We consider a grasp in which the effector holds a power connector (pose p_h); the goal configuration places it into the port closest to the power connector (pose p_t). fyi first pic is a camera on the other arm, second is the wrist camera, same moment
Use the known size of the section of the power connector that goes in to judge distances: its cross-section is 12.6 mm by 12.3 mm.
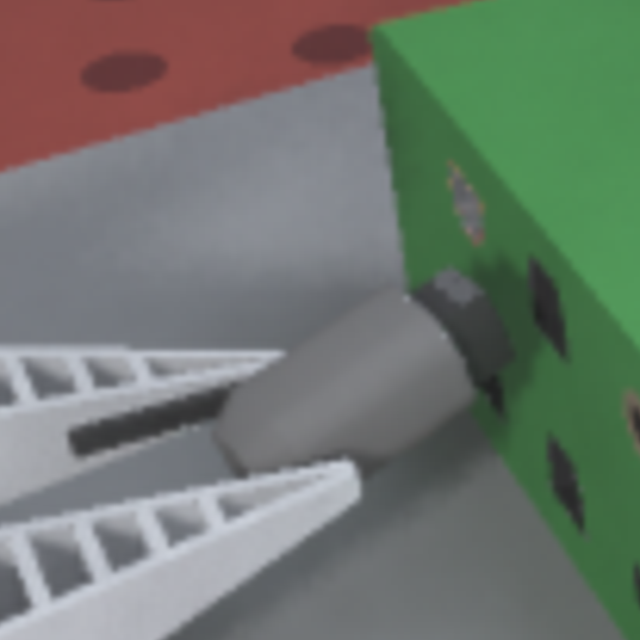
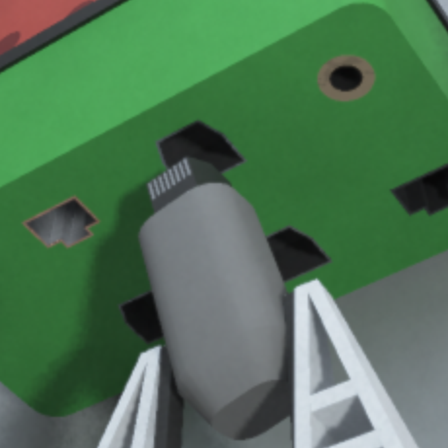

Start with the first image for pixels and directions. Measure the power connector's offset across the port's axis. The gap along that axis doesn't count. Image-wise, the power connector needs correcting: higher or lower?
Lower
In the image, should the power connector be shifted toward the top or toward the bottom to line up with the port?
Toward the bottom
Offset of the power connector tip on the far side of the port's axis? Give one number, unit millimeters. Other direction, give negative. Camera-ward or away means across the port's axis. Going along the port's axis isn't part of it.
-1.0
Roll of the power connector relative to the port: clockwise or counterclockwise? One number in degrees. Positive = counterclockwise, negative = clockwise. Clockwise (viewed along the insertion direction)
-1
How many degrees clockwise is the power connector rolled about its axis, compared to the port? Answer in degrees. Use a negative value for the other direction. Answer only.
1
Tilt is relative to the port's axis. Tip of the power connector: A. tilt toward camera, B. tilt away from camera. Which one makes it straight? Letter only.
A
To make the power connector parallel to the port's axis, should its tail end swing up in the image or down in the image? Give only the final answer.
Up
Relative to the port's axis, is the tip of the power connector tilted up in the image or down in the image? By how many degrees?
Up, 18 degrees
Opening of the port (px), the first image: x=547, y=306
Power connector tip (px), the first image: x=481, y=308
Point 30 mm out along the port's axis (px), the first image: x=350, y=363
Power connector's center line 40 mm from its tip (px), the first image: x=251, y=467
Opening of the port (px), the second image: x=196, y=153
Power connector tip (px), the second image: x=184, y=184
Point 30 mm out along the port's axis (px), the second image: x=190, y=286
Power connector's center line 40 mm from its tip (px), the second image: x=255, y=399
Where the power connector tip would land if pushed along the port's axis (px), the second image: x=187, y=146
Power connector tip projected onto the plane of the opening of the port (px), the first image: x=544, y=290
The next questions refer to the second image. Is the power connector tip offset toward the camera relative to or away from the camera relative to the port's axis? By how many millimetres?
Toward, 1.7 mm
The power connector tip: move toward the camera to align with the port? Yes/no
No
